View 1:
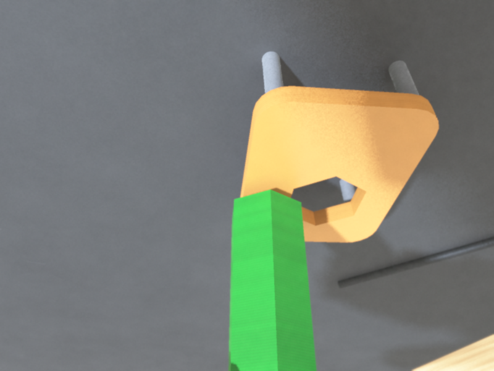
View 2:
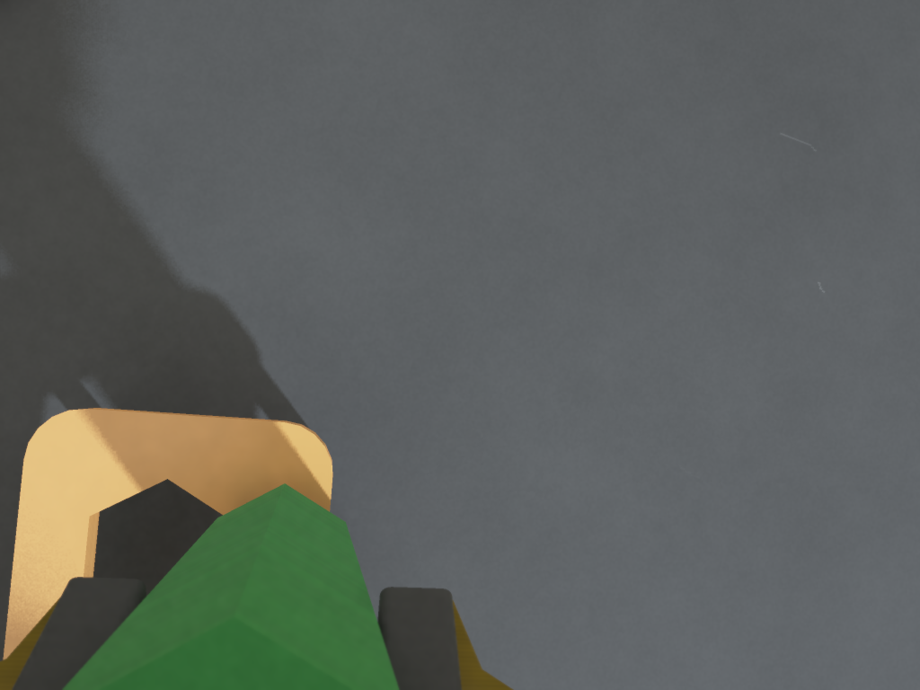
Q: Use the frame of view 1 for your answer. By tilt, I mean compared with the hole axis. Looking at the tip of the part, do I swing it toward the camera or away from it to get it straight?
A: Away
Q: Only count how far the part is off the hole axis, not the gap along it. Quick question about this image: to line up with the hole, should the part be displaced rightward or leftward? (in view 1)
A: It should be displaced rightward.
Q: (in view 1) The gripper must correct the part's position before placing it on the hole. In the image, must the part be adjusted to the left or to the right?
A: To the right
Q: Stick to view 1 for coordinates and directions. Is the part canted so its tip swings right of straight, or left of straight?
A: Right
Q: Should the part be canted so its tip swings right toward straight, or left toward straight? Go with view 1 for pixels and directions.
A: Left
